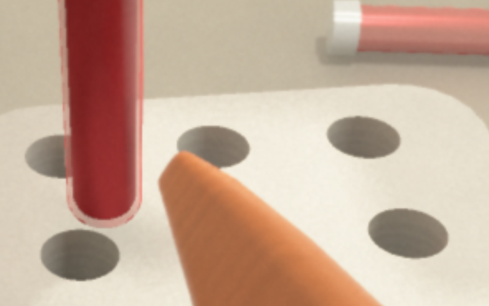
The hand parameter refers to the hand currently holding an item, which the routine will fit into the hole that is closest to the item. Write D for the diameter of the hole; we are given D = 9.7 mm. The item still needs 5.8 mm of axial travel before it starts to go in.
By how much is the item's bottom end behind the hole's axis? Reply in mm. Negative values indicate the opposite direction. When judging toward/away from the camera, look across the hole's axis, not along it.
2

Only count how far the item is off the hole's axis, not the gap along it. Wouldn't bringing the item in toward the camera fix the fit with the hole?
Yes

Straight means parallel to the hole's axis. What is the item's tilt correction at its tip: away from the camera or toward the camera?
The tip needs 4° toward the camera.

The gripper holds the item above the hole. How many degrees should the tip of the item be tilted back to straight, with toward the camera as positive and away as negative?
+4°

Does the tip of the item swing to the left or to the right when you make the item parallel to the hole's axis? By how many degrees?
left, 3 degrees

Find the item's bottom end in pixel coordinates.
(104, 205)

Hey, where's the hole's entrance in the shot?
(79, 254)

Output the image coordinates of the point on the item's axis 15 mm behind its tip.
(102, 106)

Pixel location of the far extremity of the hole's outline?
(80, 229)

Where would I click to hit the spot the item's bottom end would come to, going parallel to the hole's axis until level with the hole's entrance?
(103, 242)

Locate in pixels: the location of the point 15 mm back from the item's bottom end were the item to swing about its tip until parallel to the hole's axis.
(108, 101)
